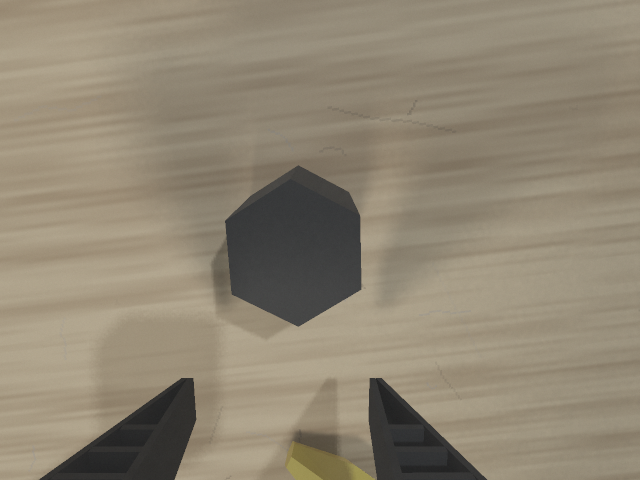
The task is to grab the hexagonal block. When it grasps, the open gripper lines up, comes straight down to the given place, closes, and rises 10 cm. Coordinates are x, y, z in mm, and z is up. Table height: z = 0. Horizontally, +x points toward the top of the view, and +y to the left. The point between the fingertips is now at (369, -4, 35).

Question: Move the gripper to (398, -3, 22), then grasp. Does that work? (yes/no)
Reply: yes
